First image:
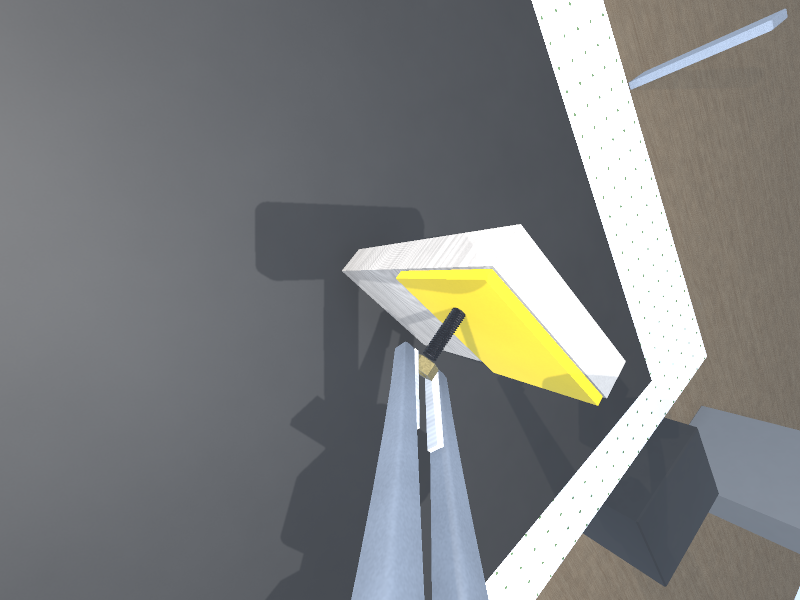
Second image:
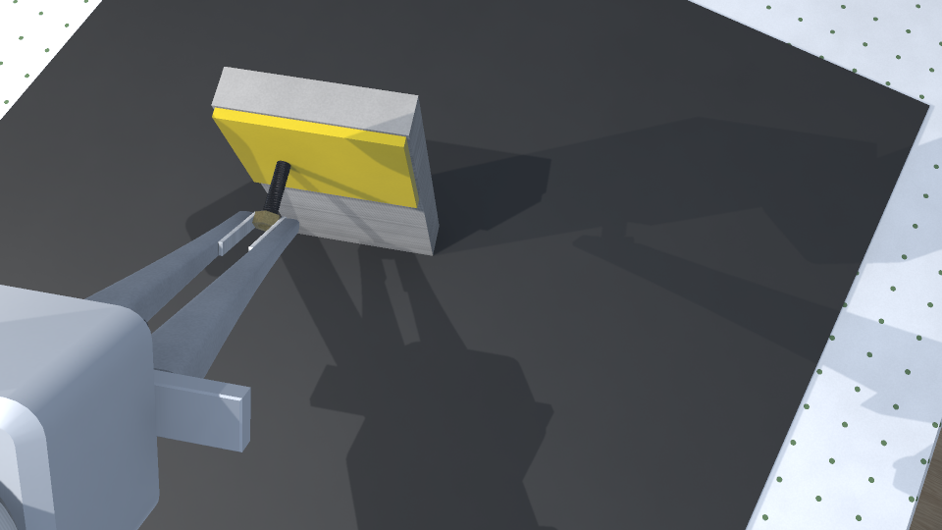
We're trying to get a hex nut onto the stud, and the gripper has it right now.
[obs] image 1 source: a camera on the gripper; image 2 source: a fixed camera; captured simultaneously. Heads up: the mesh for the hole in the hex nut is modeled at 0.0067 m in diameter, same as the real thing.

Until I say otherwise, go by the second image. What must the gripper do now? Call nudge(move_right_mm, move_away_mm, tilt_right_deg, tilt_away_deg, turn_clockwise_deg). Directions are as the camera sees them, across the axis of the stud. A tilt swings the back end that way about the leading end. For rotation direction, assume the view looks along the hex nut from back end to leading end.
nudge(-0.1, 0.0, 0, 0, 0)
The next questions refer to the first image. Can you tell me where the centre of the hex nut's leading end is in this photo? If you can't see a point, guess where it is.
(426, 360)
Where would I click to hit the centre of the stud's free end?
(429, 356)
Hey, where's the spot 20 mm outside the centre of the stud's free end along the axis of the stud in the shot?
(398, 403)
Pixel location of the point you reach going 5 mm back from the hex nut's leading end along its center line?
(419, 371)
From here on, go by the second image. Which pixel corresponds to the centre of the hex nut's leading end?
(269, 215)
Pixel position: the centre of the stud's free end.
(270, 211)
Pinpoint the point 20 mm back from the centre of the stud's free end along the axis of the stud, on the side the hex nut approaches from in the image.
(256, 259)
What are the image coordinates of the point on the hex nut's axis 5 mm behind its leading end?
(265, 227)
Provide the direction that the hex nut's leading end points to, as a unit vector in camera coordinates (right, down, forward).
[0.18, -0.93, 0.32]
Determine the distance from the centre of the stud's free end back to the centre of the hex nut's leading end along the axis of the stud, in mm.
1.6 mm
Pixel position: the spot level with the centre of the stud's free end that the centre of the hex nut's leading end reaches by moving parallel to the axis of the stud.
(270, 211)
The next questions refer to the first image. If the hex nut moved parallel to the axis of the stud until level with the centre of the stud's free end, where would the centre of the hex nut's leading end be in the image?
(429, 357)
